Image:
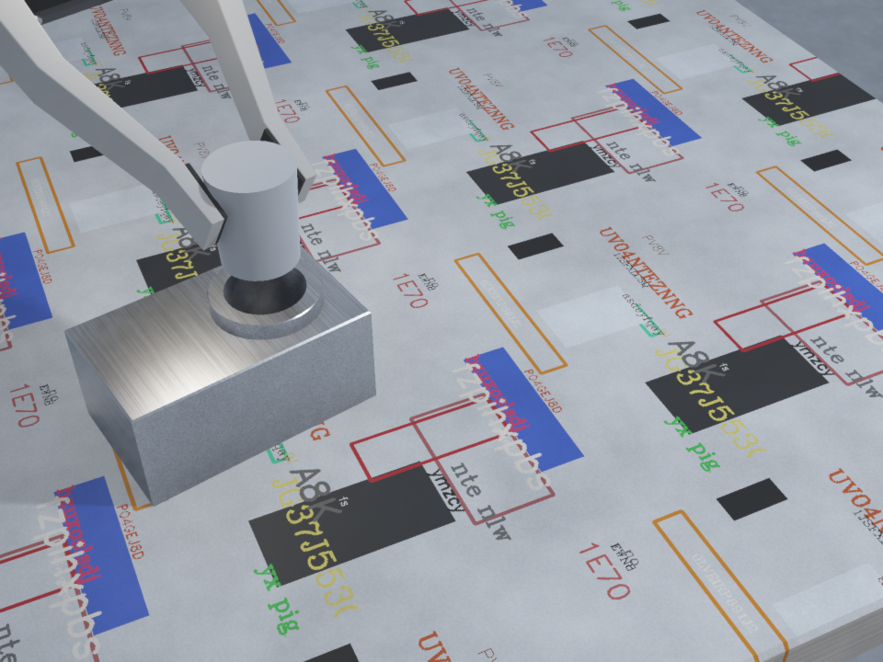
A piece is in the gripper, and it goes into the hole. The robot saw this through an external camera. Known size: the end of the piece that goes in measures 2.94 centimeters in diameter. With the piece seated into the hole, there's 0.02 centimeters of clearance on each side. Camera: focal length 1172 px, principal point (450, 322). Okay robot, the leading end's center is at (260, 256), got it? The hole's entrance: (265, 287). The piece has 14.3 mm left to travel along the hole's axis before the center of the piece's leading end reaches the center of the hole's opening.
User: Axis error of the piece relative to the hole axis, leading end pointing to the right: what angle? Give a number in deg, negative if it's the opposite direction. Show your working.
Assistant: Leading end at (260, 256)
30 mm back along its center line: (251, 185)
If it were straight, that would be at (250, 185)
The difference has a component of 0.8 px to the right
At about 3.03 px/mm, that's 0.8 / 3.03 = 0.3 mm
Its upper end leans asin(0.3 / 30) = 1° that way, so its leading end points to the left
Final answer: -1
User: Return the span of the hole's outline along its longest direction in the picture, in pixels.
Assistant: 84
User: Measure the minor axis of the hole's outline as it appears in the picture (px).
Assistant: 52
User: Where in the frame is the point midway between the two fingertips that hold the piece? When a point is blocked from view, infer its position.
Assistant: (260, 212)
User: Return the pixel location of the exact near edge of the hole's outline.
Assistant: (268, 314)
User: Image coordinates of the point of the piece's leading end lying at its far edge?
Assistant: (257, 233)
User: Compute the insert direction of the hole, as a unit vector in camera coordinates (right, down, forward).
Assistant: [0.00, 0.75, 0.66]
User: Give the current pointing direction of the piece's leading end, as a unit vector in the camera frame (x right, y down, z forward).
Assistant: [-0.01, 0.75, 0.66]
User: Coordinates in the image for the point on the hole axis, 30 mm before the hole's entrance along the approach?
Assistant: (255, 220)
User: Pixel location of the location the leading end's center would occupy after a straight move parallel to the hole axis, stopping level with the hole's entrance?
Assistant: (265, 287)
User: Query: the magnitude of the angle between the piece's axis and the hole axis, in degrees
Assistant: 1
